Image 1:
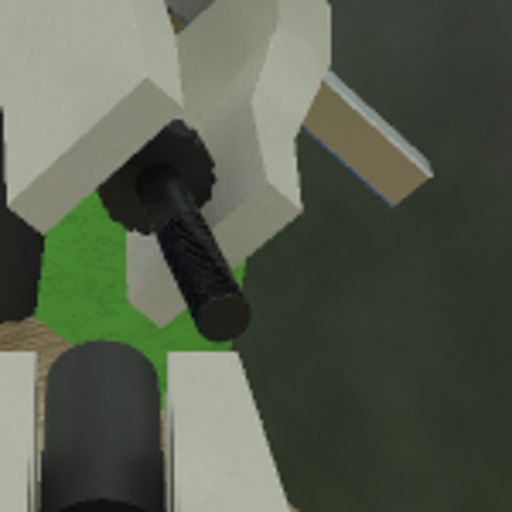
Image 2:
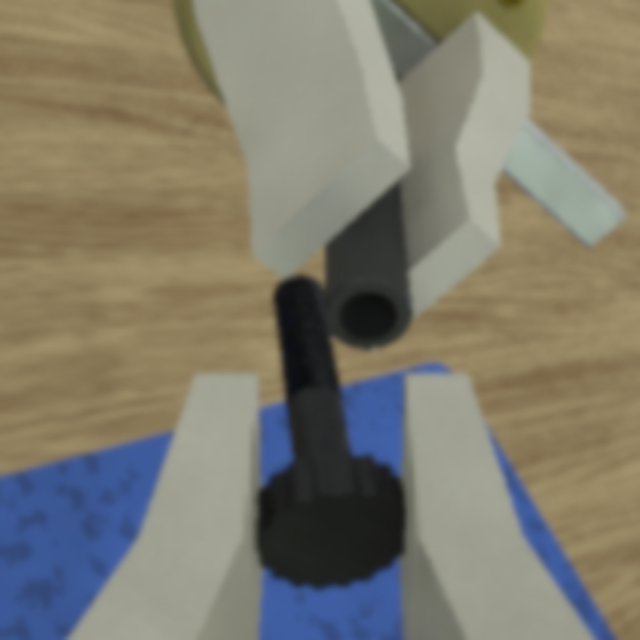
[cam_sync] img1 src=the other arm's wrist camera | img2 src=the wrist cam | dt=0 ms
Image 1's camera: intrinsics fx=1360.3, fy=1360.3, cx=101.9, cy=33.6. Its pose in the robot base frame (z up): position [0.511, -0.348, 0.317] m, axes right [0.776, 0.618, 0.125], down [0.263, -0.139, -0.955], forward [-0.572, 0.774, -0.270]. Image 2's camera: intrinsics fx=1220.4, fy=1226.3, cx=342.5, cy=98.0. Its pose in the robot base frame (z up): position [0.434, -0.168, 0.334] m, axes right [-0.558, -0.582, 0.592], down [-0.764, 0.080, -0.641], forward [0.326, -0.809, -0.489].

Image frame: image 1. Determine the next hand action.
Tilt the gripped fastener's back end 11.7 deg right, pivoting on its leading end. Move the gripped fastener 0.010 m left. Then guide it straight in.
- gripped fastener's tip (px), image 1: (224, 319)
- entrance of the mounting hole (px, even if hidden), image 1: (102, 382)
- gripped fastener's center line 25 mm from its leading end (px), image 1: (154, 176)
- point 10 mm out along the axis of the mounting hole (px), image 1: (102, 306)
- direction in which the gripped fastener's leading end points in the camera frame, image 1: [0.20, 0.39, -0.90]
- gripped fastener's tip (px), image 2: (298, 292)
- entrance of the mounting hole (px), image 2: (368, 316)
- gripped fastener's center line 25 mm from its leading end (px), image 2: (331, 520)
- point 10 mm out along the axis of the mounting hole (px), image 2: (371, 379)
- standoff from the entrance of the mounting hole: 0.007 m
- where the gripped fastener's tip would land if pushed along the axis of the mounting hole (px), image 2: (299, 251)
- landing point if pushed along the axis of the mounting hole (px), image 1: (231, 374)
